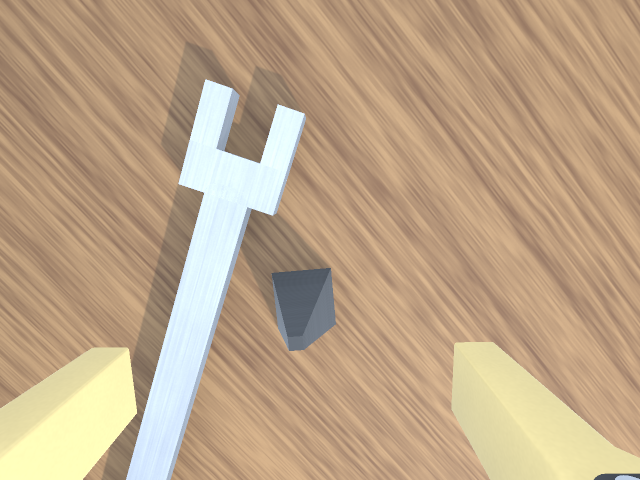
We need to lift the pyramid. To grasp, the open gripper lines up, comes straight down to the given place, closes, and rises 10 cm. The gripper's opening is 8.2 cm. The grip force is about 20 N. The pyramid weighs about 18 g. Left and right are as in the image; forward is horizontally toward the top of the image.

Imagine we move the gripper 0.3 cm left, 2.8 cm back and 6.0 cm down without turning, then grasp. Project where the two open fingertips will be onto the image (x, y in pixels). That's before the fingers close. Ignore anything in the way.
(207, 361) and (392, 358)

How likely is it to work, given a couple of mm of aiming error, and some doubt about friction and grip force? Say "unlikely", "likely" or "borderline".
borderline

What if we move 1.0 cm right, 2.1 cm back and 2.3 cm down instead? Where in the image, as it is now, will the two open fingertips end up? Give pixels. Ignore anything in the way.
(207, 398) and (453, 396)

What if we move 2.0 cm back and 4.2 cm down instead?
(198, 365) and (409, 362)
